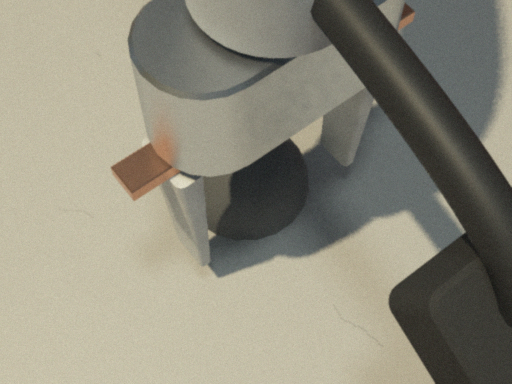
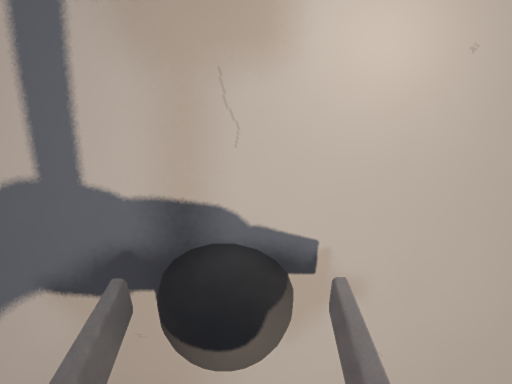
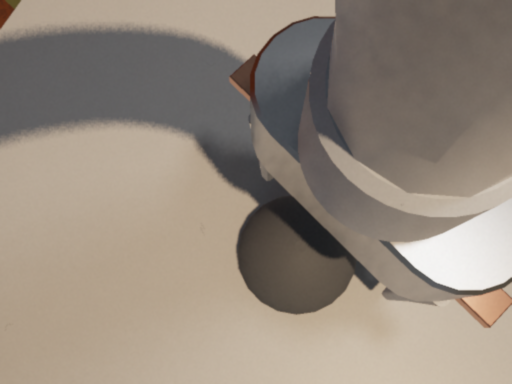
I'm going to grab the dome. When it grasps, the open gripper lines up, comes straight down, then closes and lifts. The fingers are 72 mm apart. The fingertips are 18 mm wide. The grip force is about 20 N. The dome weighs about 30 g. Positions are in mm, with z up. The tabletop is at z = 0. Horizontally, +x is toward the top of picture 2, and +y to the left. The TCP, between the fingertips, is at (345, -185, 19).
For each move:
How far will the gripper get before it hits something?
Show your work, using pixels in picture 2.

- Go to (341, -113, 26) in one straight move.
Path of the gripper's tip: (230, 294) to (23, 318)
Height above the table: 19 mm to 26 mm
After 25 mm, a finger hits the dome at (260, 315).
Answer: About 25 mm
